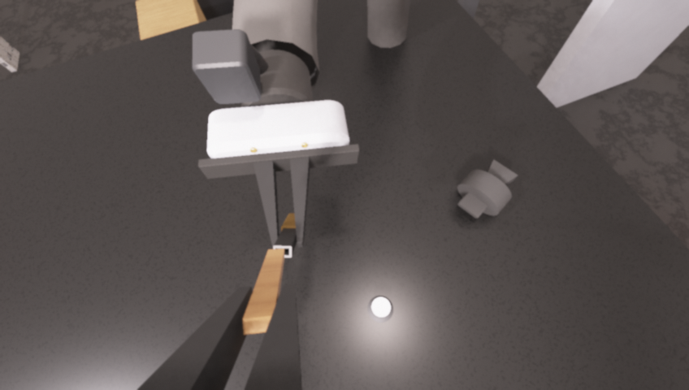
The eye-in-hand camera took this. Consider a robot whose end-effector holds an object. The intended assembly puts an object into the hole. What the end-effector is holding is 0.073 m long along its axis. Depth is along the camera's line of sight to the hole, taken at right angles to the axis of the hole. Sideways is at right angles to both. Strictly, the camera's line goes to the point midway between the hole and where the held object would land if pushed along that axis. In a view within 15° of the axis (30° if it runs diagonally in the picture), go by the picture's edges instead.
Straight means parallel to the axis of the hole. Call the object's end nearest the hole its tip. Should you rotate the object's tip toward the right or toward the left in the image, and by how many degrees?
Toward the right, 3°
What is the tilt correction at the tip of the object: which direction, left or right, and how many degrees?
Right, 3°
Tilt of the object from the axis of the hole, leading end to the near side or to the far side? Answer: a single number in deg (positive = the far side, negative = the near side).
+11
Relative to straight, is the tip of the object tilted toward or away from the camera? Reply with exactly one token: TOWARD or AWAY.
AWAY
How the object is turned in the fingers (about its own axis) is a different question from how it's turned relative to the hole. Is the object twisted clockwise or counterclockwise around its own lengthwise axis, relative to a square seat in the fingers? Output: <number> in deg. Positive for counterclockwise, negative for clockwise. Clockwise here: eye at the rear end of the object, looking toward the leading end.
+1
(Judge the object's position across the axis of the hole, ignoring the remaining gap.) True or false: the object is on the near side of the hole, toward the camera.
True
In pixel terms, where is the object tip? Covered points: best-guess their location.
[276, 252]
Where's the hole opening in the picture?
[282, 251]
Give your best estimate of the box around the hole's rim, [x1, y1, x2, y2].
[275, 247, 289, 255]
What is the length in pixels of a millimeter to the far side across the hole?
1.6
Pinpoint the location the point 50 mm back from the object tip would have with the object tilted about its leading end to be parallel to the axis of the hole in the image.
[246, 314]
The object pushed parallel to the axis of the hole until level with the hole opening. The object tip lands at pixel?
[286, 233]
